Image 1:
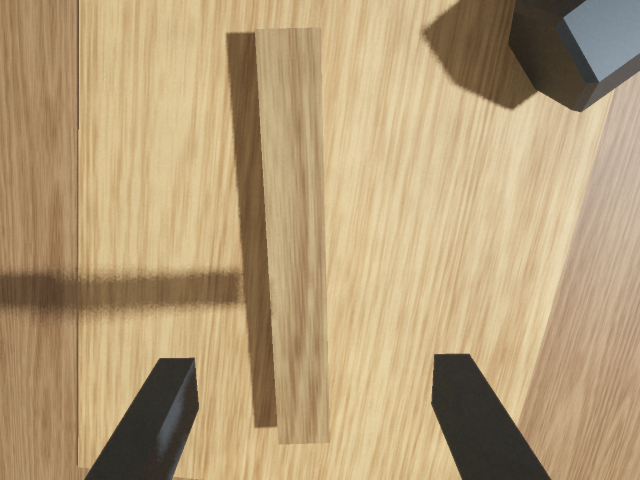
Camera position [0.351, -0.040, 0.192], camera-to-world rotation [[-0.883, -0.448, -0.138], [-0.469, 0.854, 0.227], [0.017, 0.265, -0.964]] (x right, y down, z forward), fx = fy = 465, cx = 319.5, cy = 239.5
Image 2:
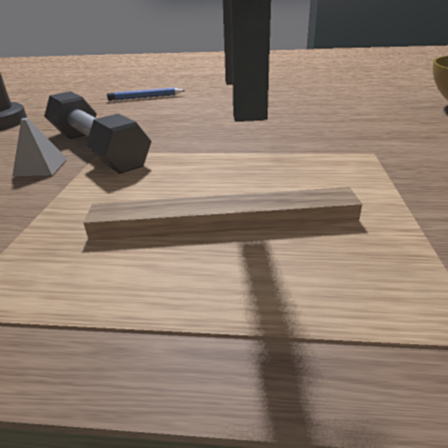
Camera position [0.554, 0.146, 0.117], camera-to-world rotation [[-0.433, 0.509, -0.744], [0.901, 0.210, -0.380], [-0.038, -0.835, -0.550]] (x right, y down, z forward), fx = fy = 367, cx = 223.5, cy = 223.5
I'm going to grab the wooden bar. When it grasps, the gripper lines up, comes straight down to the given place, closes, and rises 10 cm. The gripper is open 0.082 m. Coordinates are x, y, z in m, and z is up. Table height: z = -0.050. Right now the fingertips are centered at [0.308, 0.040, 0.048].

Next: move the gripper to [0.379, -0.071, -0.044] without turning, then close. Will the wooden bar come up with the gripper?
Yes.

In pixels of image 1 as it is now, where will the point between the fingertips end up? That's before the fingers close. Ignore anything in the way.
[290, 21]

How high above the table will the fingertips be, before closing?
0.006 m
